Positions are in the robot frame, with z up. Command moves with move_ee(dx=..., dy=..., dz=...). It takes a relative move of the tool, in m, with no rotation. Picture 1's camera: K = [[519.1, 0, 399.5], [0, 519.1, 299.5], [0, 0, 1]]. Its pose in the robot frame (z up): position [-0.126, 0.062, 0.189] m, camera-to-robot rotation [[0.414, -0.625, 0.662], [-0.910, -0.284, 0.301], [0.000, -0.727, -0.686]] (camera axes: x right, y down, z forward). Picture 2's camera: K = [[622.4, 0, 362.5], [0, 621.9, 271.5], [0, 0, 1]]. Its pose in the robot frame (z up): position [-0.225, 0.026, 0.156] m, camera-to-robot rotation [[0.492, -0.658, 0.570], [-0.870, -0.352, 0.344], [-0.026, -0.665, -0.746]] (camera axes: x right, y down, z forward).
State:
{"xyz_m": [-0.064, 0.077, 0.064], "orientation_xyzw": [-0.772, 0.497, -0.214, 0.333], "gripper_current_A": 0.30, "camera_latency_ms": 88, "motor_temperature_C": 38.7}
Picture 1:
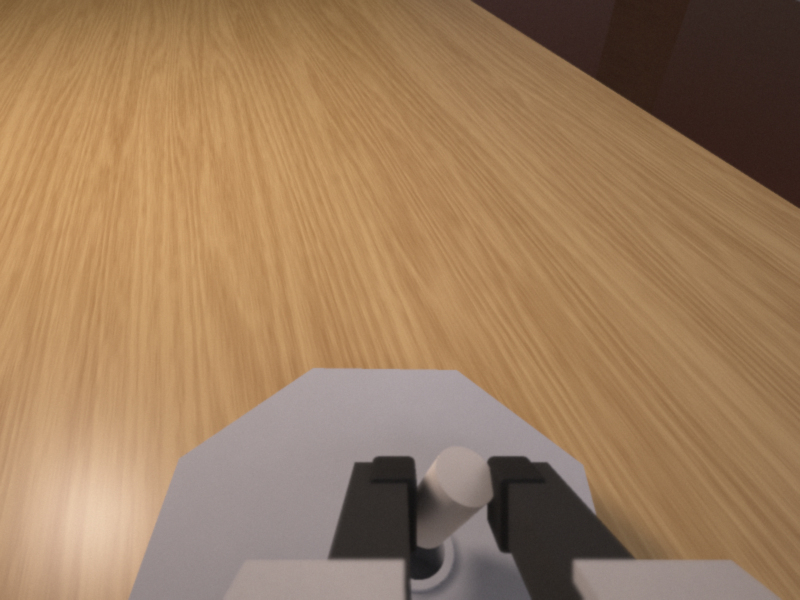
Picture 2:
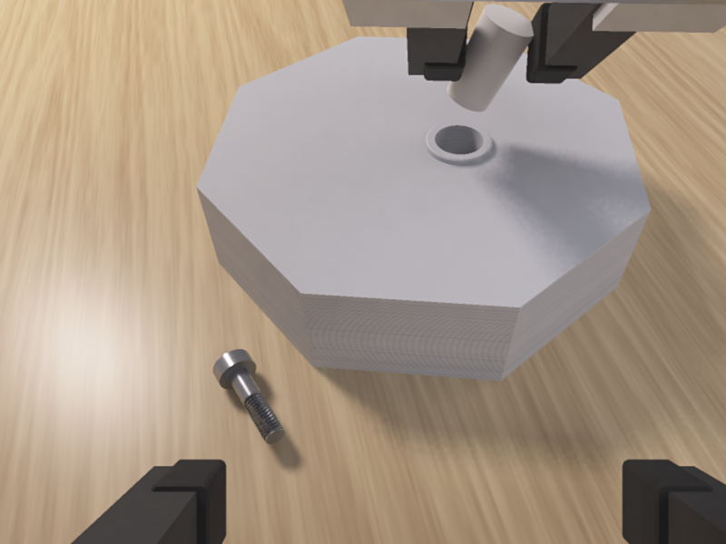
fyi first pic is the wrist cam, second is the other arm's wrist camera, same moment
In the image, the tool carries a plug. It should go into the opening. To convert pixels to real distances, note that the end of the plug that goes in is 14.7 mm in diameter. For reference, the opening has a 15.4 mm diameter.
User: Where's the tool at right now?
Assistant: [-0.064, 0.077, 0.064]
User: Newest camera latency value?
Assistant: 88 ms
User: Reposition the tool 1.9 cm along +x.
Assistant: move_ee(dx=0.019, dy=0.000, dz=0.000)
